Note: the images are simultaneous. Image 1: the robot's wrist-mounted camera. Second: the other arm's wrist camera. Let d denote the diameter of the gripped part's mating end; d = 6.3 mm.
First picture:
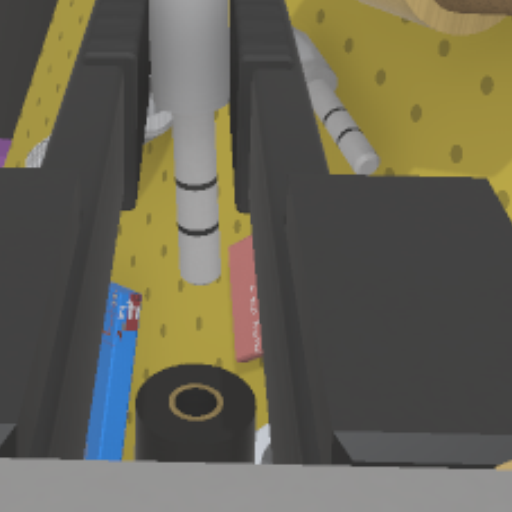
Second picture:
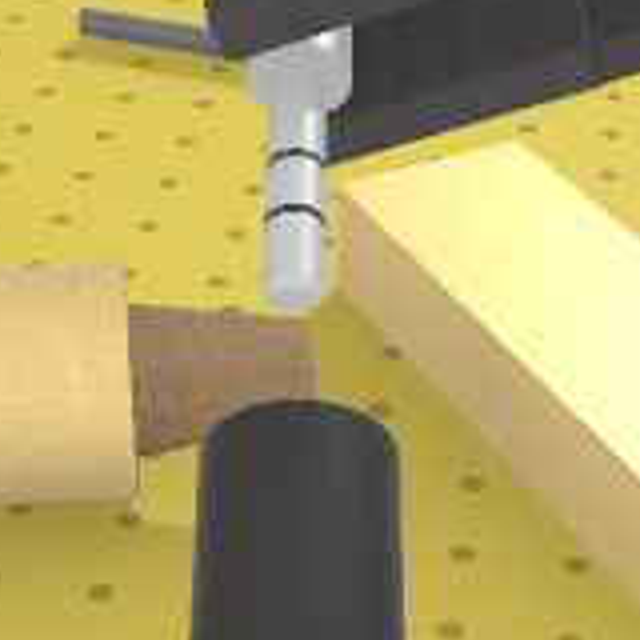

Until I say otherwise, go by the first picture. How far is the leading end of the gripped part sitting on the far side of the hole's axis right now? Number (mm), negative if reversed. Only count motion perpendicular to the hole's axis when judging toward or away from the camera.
1.1

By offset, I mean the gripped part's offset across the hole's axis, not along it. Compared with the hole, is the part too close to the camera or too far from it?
Too far

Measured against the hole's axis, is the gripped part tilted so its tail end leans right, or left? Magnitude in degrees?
3° left

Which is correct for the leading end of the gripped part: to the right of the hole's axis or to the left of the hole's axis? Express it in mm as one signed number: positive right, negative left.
0.4
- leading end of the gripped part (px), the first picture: [200, 277]
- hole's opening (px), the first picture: [195, 402]
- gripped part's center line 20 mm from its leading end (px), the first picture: [195, 159]
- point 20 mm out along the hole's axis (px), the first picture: [198, 287]
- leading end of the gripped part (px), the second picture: [292, 300]
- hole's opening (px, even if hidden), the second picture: [299, 461]
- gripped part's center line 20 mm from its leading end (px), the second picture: [296, 151]
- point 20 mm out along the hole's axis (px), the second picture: [301, 302]
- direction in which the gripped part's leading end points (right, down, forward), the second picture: [-0.01, 0.85, -0.53]
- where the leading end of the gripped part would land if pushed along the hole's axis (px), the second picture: [290, 466]
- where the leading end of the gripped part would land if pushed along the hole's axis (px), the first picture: [198, 397]

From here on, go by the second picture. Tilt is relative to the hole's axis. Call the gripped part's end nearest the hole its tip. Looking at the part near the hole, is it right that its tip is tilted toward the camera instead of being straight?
No

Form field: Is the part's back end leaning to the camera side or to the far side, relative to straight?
The back end leans 4° to the camera side.

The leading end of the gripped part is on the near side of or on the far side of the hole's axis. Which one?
far side

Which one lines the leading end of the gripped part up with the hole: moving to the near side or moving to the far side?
near side

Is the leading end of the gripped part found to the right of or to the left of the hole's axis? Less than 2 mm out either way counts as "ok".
ok

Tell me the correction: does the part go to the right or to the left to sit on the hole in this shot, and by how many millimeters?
To the right, 0.9 millimeters

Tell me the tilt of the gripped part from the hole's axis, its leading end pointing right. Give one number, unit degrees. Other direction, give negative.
0
